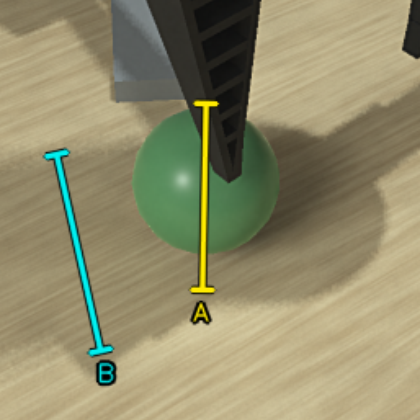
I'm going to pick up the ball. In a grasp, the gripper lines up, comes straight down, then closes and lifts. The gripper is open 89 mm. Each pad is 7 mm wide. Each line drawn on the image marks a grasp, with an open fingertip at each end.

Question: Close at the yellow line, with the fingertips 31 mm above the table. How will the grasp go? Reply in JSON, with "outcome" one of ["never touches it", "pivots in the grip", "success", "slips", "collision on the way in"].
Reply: {"outcome": "success"}
